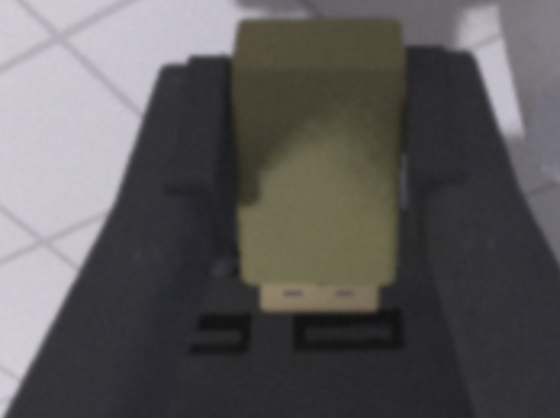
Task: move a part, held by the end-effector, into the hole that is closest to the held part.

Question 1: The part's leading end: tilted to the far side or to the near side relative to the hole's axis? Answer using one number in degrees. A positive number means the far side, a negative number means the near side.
-7
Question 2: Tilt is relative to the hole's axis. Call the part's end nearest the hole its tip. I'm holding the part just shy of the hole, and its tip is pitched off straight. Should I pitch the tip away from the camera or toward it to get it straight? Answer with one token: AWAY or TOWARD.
AWAY
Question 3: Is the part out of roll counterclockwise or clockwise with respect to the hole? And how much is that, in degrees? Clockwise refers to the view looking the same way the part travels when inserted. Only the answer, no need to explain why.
0 degrees
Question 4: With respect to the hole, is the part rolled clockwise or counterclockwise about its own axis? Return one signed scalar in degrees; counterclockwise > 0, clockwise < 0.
0
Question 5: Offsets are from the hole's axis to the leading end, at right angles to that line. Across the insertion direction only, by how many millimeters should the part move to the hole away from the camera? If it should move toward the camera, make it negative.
+1 mm
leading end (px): (319, 292)
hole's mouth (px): (348, 329)
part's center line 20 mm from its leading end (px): (319, 180)
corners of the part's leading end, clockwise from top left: (263, 274), (375, 274), (377, 310), (260, 310)
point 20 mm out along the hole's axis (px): (341, 243)
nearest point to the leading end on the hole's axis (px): (344, 282)
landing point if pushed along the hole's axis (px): (324, 339)
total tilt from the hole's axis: 8 degrees
